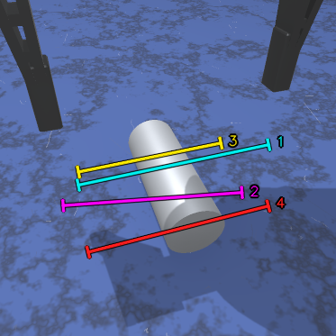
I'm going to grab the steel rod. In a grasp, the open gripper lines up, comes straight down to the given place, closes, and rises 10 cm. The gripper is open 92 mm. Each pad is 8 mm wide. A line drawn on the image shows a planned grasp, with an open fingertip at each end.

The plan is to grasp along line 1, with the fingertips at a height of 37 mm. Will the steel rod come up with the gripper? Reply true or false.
false
